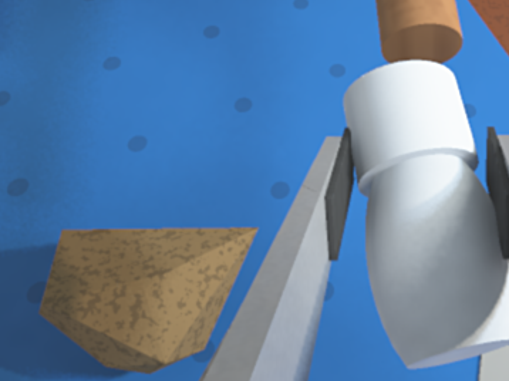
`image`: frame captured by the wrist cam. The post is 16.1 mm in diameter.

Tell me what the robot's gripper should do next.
Swing the held component's rear end 5° left, pivoting on its leading end. Move the held component 5.6 mm right and 2.3 mm closer to the camera. Then guide it straight on.

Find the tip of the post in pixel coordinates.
(422, 47)

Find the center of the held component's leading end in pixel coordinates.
(399, 92)

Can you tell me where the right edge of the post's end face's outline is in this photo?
(462, 42)

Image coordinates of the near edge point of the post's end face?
(419, 24)

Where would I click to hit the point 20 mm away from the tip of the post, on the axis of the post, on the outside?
(436, 140)

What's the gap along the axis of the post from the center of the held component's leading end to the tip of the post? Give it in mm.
8.0 mm

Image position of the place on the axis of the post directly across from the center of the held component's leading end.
(427, 82)

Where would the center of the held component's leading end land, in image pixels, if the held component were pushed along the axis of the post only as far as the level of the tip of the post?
(395, 57)

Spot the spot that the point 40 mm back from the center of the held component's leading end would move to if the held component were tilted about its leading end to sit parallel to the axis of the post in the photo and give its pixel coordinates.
(427, 311)
